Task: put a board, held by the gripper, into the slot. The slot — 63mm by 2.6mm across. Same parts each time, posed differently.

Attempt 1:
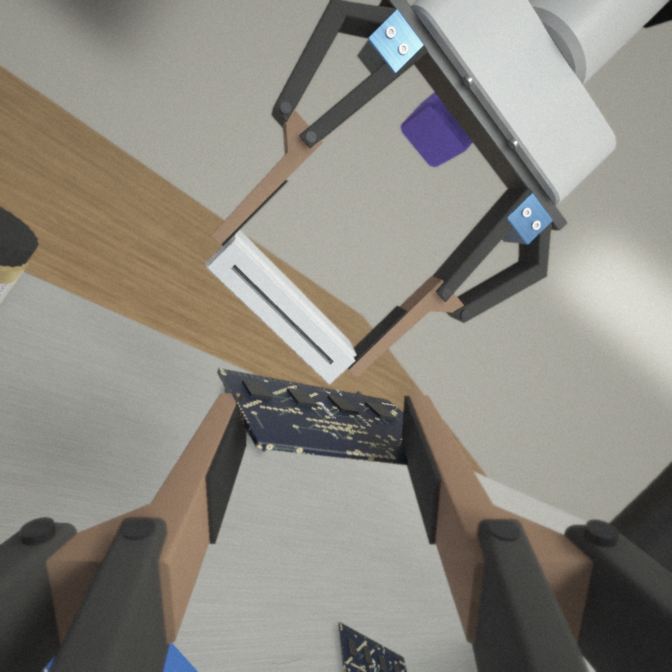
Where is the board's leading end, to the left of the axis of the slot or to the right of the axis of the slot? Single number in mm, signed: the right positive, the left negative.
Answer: 6.0
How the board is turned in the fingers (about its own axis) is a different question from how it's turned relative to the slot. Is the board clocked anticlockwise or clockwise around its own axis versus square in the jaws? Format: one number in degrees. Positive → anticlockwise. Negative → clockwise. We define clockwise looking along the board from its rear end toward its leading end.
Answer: -19
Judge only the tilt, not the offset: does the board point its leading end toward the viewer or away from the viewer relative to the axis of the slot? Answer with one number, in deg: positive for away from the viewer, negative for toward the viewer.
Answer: -3
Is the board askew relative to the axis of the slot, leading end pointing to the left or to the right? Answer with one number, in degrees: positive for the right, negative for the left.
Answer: -16
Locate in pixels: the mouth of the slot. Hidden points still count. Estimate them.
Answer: (284, 316)
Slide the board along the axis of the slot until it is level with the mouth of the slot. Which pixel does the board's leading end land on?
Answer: (299, 331)
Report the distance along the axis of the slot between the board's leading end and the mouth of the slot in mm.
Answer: Hard to tell when looking along the axis: roughly 56 to 79 mm. A look from the side would settle it.

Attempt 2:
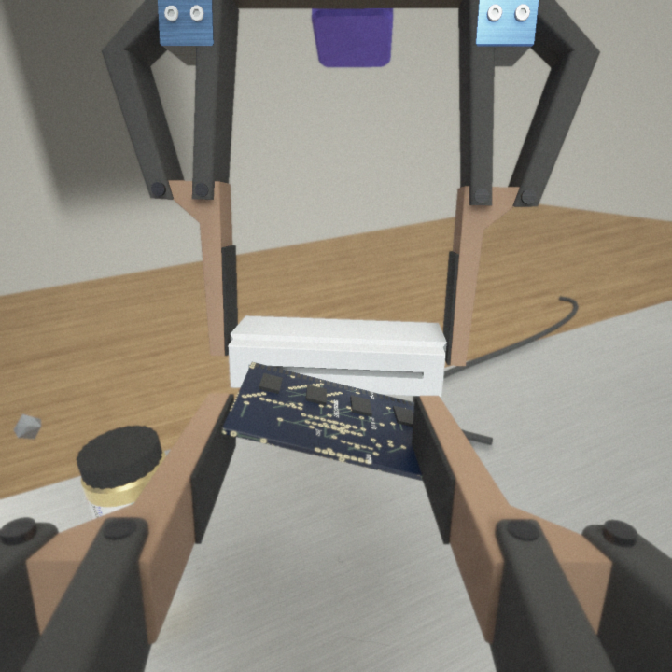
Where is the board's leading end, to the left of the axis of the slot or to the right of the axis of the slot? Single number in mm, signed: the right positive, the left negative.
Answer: 3.4
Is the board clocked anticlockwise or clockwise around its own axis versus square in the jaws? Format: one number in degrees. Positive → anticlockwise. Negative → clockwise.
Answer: -14
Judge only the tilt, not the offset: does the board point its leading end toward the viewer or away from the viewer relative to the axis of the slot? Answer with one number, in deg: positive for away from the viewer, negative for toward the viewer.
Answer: 3
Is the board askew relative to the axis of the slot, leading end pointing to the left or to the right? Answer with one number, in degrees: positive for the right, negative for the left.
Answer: -5
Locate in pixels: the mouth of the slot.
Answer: (334, 371)
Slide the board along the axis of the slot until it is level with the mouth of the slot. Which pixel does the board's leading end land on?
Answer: (344, 371)
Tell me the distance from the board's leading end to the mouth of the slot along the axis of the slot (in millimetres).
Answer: 12.7 mm

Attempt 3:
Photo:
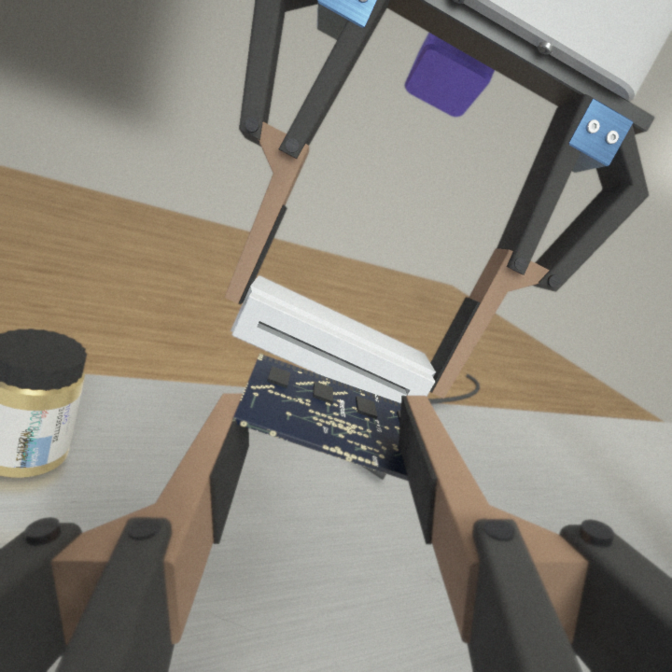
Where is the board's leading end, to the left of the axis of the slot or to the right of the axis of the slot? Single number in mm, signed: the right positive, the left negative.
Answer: 3.5
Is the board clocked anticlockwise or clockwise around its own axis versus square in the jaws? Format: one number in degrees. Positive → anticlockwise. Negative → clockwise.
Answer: -20
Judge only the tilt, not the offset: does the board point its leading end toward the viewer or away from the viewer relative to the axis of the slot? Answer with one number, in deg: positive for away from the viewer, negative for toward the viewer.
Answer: 0
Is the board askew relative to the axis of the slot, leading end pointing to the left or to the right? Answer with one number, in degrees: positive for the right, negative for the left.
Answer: 0
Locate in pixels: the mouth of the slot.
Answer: (335, 359)
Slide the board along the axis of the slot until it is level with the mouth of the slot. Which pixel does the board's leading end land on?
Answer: (345, 364)
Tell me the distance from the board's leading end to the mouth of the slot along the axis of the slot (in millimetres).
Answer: 21.9 mm

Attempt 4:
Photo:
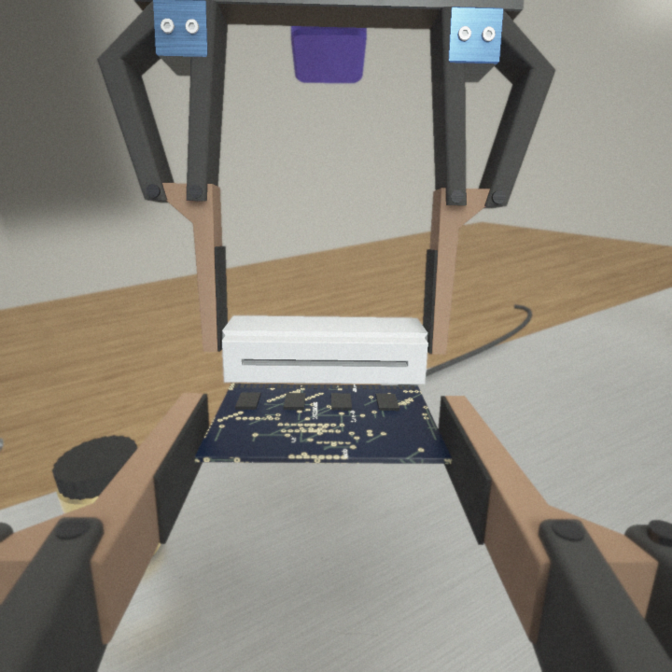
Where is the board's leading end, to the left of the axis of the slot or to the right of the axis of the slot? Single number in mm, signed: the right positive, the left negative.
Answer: 0.0
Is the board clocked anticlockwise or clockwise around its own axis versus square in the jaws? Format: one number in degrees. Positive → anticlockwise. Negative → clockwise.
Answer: 0
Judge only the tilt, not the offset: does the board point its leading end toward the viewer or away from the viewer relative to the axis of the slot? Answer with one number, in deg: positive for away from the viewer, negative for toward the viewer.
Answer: 0
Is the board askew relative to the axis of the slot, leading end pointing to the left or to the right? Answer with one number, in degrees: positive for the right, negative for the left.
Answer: 0
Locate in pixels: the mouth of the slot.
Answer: (325, 363)
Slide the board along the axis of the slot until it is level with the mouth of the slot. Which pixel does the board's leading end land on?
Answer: (325, 363)
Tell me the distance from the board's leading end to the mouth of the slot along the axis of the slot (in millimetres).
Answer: 22.9 mm

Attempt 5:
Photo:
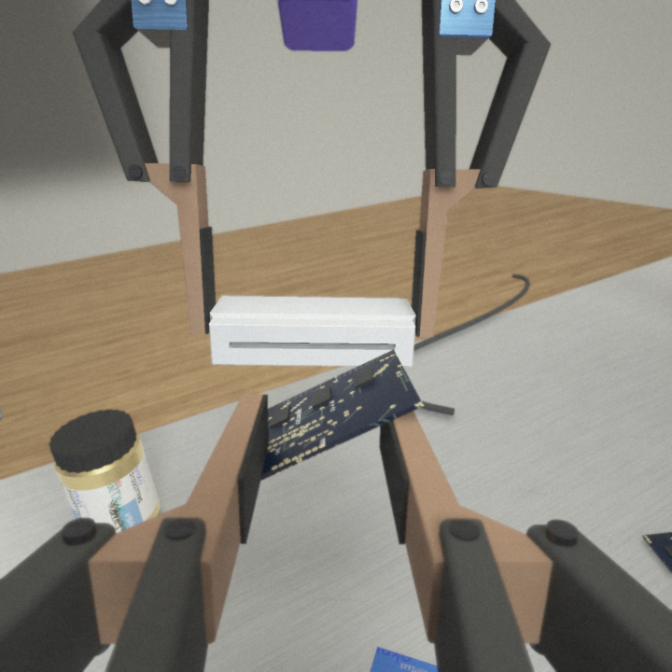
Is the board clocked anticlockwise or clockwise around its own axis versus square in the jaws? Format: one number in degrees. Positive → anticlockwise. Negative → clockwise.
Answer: 27
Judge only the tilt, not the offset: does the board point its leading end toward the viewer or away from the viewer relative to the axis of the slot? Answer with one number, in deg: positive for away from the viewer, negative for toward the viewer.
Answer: 7
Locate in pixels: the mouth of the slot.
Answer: (312, 345)
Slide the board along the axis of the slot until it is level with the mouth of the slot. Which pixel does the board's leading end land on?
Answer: (312, 359)
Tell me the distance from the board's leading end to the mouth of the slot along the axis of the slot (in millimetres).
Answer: 26.0 mm

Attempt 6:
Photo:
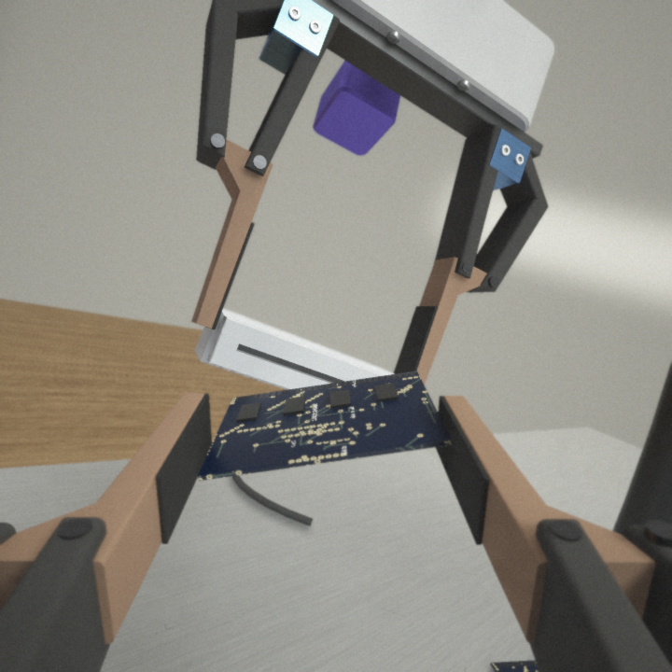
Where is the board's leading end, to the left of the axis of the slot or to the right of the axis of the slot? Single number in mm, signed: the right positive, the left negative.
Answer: -3.1
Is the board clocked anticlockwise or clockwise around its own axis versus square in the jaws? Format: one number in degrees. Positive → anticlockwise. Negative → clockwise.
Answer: 10
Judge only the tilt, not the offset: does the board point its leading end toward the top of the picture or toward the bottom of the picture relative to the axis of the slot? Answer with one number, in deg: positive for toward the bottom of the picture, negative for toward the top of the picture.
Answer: -8
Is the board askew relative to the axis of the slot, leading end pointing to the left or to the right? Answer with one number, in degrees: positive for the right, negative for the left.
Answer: 19
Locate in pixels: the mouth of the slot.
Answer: (318, 375)
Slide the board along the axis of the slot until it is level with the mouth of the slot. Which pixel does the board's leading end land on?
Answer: (310, 376)
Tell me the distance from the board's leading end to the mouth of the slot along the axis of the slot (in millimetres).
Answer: 15.5 mm

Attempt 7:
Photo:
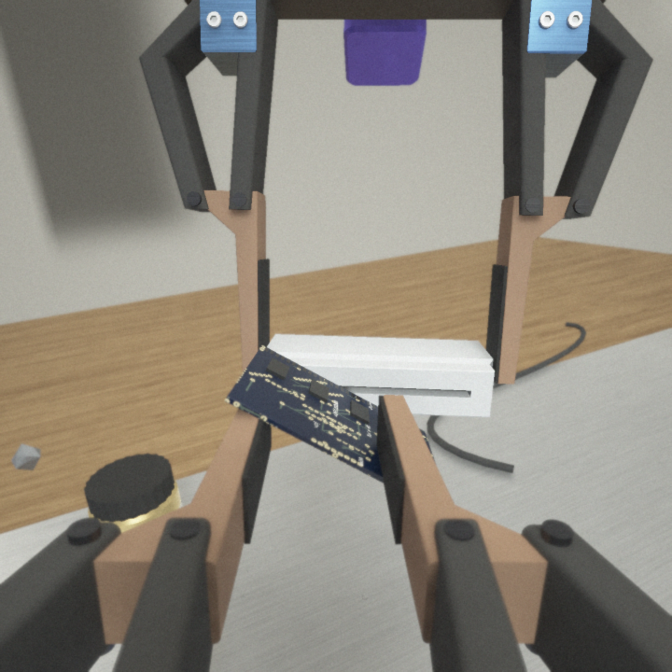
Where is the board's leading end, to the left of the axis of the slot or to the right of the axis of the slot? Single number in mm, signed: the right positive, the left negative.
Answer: -11.0
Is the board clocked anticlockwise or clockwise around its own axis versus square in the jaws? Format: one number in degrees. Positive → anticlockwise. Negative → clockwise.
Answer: -28
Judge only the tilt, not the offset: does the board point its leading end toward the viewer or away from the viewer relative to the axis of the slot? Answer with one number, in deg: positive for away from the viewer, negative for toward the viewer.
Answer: 1
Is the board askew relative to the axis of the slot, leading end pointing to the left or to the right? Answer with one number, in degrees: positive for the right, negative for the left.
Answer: -2
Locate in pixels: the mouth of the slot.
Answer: (376, 390)
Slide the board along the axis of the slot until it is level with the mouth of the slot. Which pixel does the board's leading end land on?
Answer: (344, 388)
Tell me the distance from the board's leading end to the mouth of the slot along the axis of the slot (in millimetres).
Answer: 2.3 mm

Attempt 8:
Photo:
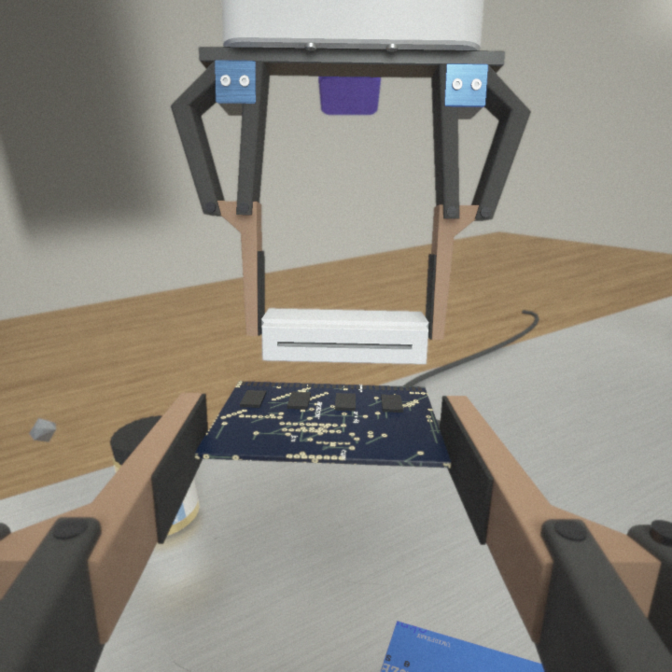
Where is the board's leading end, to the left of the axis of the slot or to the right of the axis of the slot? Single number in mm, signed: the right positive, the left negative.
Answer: -4.6
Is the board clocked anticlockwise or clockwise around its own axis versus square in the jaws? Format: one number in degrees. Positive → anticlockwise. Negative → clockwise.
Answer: 0
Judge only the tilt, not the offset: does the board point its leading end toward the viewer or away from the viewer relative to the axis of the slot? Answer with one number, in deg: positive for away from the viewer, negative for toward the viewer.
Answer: -1
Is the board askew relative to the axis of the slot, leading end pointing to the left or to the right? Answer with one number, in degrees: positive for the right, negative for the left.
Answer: 1
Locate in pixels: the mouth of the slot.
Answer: (344, 345)
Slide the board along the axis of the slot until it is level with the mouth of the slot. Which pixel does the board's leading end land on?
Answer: (335, 333)
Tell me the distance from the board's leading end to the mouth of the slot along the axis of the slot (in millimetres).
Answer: 66.6 mm
